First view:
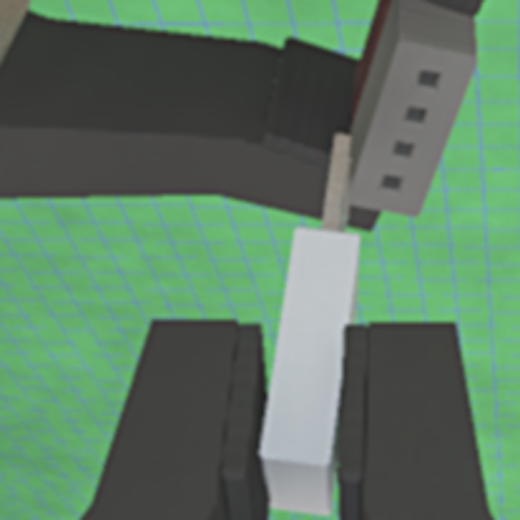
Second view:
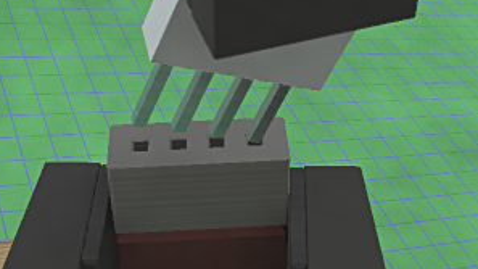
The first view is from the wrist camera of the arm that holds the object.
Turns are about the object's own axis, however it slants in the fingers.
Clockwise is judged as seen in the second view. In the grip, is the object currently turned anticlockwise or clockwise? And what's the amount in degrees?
2° clockwise
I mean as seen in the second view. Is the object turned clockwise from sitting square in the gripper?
Yes
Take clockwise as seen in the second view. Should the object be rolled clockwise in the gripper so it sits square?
No
